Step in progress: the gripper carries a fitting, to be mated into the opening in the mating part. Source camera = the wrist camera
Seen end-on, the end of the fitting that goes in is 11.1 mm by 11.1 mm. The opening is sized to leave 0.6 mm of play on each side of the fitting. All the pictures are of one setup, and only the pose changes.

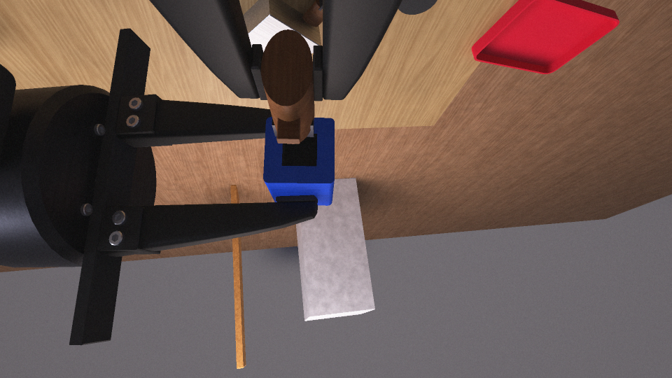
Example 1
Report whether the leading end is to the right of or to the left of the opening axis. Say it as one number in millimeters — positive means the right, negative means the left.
0

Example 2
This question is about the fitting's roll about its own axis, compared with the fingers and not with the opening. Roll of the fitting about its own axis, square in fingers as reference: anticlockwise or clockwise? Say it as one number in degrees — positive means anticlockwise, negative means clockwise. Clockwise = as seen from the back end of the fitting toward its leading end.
0

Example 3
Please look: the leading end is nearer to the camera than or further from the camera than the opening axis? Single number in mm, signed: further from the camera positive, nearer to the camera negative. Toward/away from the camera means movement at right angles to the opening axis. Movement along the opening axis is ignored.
0

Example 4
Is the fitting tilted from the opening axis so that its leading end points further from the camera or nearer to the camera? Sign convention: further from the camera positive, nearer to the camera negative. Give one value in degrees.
0
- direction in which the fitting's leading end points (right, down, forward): [-0.04, 0.26, 0.97]

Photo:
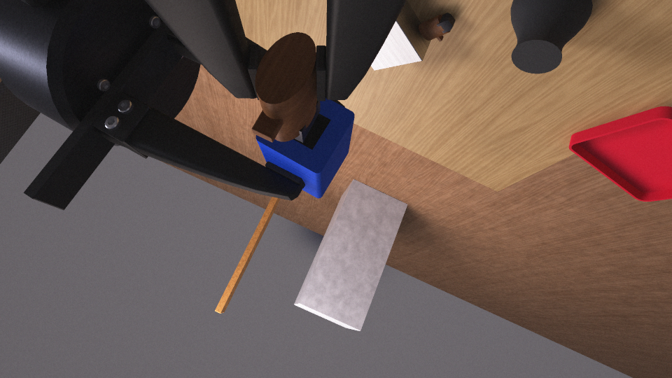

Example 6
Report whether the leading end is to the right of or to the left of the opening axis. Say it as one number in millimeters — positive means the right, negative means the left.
-3

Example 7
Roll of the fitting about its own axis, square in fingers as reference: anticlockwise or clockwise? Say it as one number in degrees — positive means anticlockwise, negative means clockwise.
-26

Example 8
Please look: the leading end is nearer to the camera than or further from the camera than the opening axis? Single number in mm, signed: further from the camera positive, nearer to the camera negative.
-3

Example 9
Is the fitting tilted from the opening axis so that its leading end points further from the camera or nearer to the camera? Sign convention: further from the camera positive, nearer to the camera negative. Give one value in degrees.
0
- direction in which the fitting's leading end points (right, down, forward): [-0.03, 0.25, 0.97]

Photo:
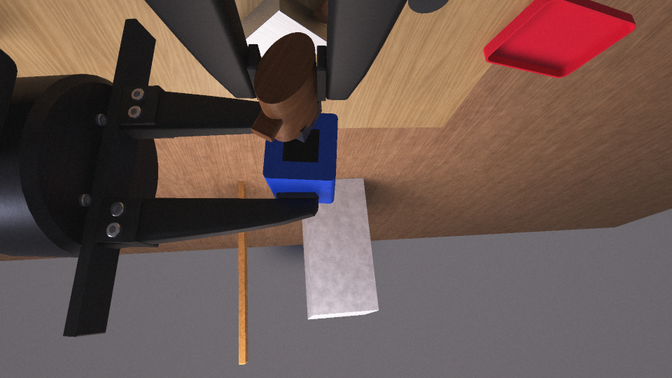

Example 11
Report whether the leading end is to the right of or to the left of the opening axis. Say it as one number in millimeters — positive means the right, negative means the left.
0

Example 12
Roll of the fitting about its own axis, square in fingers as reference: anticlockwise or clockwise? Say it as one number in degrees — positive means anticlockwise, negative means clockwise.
-27

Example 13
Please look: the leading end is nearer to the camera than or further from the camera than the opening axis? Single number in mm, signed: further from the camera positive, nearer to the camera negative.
0

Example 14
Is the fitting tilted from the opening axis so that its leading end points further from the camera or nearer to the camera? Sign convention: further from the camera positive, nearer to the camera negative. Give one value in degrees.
0
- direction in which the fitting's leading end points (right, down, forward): [-0.01, 0.25, 0.97]

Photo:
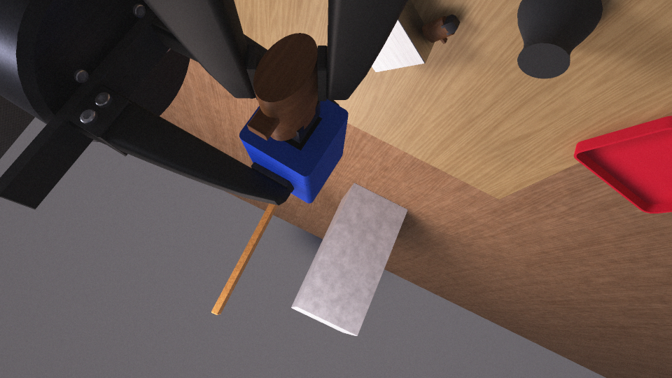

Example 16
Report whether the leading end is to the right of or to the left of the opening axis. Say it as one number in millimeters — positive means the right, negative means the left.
0

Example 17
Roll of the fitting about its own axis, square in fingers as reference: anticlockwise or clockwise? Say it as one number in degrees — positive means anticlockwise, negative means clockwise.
-31

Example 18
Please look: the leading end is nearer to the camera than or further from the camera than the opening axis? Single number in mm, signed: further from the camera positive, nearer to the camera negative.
0

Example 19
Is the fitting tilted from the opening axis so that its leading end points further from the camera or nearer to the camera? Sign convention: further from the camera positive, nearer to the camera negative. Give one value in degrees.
0
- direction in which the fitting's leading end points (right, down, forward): [-0.04, 0.26, 0.97]

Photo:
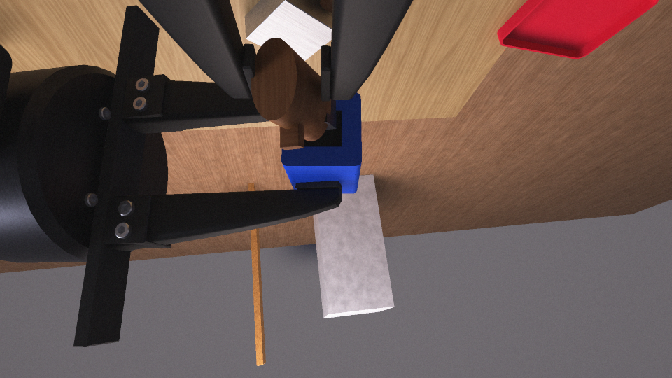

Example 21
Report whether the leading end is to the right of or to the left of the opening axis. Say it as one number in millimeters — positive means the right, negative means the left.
0

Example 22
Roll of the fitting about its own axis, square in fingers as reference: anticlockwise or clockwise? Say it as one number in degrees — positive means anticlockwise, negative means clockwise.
+2

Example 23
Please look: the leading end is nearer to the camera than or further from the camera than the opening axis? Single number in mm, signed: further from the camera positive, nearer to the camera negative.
+2

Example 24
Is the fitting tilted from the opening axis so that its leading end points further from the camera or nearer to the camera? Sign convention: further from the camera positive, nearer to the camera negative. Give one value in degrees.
+7
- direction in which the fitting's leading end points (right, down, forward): [0.32, 0.09, 0.94]

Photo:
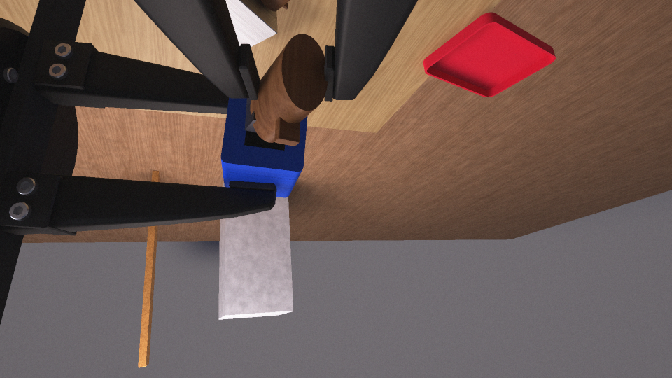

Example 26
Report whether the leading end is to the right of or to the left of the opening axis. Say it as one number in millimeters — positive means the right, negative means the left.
-2

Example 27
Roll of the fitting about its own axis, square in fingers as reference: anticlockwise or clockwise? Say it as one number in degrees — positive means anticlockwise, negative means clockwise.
-1

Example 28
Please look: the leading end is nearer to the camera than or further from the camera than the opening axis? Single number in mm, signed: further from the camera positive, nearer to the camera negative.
0
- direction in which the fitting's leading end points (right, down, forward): [-0.49, 0.22, 0.84]

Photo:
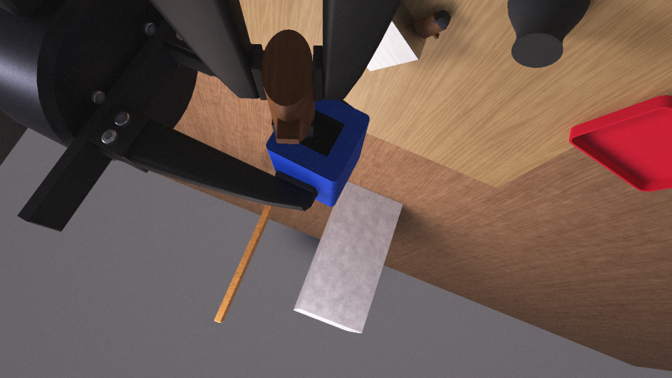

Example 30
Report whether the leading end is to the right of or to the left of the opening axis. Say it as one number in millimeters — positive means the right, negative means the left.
-7

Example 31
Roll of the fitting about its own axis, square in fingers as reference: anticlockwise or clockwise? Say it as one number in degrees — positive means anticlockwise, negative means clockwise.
-1

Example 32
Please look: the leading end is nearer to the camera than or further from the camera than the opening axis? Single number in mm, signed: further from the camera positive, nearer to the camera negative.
+2

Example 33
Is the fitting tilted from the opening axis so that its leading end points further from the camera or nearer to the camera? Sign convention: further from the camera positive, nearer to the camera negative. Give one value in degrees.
0
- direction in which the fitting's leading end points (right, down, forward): [-0.04, 0.26, 0.97]

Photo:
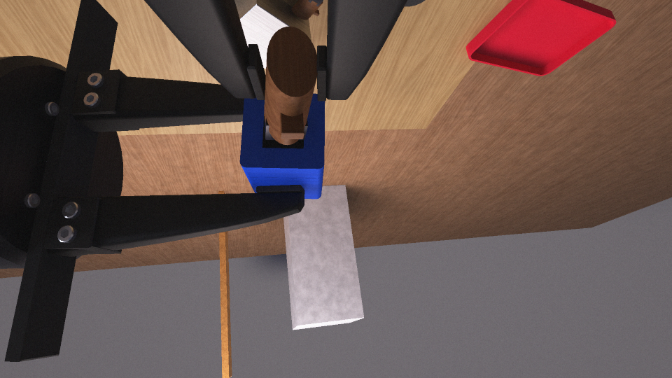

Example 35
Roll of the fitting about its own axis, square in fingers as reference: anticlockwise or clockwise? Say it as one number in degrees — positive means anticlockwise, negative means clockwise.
+5

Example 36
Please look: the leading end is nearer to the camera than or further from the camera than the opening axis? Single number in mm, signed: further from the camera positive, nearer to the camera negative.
0

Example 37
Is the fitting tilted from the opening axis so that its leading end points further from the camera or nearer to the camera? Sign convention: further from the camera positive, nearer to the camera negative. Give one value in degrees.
-4
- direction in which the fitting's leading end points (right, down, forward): [-0.19, 0.36, 0.91]
